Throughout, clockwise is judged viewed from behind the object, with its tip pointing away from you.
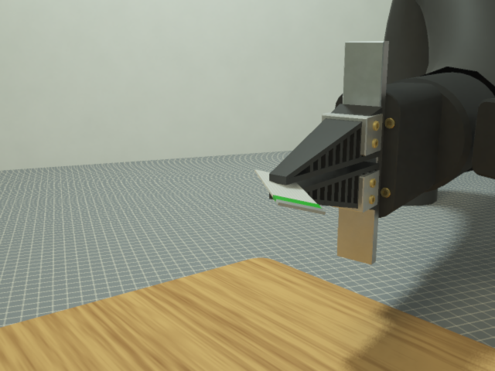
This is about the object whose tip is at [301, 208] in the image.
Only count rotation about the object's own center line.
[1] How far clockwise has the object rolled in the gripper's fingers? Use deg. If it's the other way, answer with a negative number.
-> -14
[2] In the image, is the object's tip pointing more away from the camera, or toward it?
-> toward
